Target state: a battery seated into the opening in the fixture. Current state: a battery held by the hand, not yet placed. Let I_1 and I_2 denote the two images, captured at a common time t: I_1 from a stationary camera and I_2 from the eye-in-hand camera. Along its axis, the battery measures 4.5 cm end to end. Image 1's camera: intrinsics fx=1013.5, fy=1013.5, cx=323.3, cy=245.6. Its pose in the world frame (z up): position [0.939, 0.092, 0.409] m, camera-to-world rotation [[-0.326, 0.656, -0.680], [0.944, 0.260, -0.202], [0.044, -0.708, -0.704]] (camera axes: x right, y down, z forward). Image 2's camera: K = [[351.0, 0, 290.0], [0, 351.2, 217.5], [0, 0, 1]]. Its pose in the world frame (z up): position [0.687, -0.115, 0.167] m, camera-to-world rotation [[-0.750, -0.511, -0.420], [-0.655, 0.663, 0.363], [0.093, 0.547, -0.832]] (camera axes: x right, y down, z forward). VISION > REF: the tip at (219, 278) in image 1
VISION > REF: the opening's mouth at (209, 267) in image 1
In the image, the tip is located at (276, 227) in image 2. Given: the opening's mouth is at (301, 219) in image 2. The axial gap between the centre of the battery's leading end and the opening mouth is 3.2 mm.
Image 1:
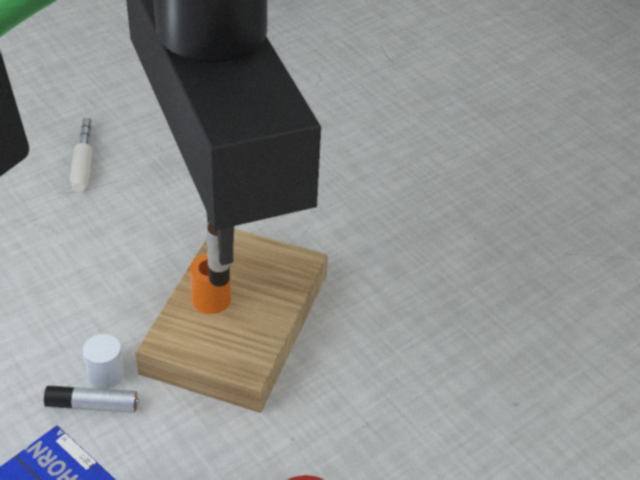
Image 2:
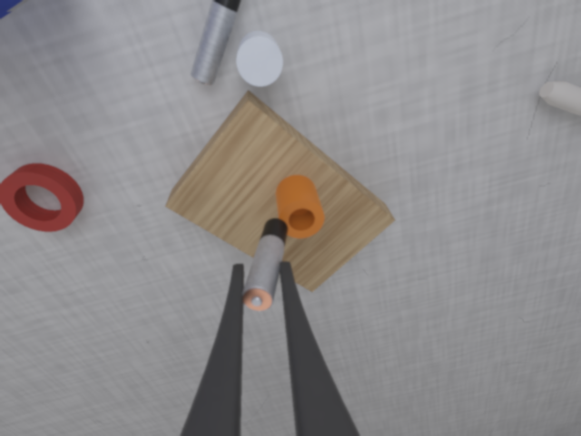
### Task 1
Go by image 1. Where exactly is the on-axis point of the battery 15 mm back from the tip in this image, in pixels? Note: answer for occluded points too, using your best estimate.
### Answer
(218, 261)
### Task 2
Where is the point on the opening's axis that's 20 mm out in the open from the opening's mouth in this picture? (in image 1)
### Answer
(208, 239)
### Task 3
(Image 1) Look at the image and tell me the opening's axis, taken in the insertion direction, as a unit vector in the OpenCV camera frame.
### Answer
[-0.04, 0.71, 0.70]
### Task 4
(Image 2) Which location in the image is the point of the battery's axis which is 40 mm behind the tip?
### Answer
(259, 291)
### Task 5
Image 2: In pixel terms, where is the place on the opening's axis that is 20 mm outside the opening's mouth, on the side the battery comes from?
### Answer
(307, 248)
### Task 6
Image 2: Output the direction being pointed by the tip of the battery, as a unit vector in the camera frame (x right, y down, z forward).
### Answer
[0.10, -0.50, 0.86]
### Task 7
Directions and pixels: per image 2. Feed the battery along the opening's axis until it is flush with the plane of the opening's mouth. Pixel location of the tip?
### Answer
(275, 223)
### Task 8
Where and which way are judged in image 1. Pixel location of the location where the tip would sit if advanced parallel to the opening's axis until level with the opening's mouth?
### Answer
(219, 282)
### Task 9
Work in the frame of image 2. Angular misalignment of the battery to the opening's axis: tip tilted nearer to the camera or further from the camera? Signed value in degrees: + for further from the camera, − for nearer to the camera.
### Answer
4
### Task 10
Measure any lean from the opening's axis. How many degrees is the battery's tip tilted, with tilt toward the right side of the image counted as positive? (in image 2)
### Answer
11°
